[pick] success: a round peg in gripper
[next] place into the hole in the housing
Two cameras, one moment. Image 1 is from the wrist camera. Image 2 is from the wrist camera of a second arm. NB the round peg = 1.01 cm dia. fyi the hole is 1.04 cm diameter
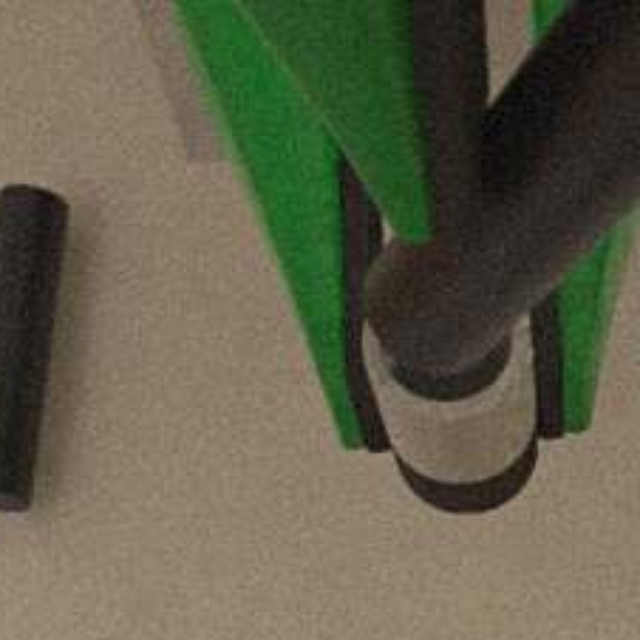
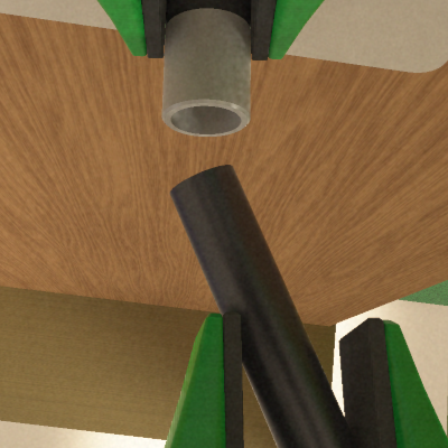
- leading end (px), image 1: (431, 307)
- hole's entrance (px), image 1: (446, 338)
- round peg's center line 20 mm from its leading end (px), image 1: (539, 183)
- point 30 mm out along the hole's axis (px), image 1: (404, 122)
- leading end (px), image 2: (201, 180)
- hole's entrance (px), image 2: (205, 121)
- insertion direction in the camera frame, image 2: [0.02, -0.97, 0.23]
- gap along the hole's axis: 8.7 mm
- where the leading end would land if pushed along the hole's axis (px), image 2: (202, 125)
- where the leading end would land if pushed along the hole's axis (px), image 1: (441, 357)
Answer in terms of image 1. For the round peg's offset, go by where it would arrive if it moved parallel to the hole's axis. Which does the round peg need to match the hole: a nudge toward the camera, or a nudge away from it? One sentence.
It needs a nudge away from the camera.
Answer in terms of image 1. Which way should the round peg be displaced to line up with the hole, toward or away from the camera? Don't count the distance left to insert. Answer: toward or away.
away
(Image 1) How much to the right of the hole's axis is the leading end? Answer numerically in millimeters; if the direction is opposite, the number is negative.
-0.6
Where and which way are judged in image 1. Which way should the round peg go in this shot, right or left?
It should go right.
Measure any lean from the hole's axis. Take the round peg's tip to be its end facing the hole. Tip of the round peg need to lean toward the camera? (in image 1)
Yes
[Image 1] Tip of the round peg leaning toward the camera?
No
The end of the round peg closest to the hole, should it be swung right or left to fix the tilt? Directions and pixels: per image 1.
It should be swung right.
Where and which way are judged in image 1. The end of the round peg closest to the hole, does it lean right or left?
It leans left.
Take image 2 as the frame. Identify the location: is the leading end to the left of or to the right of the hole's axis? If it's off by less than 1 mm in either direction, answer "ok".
ok
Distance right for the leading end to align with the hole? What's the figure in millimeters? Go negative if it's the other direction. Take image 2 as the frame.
0.4
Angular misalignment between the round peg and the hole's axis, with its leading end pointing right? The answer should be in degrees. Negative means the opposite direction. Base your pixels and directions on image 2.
-24.2
